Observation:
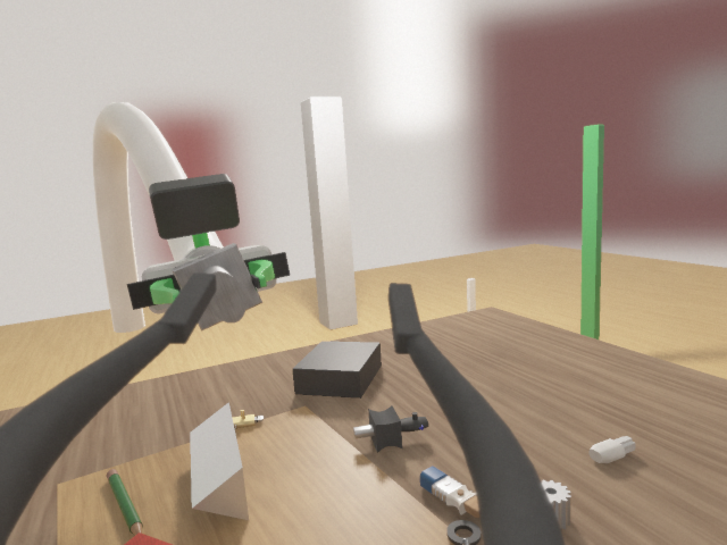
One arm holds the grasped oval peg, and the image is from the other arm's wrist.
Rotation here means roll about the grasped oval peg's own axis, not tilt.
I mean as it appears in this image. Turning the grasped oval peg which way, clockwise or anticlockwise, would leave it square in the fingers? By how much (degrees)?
clockwise, 12°
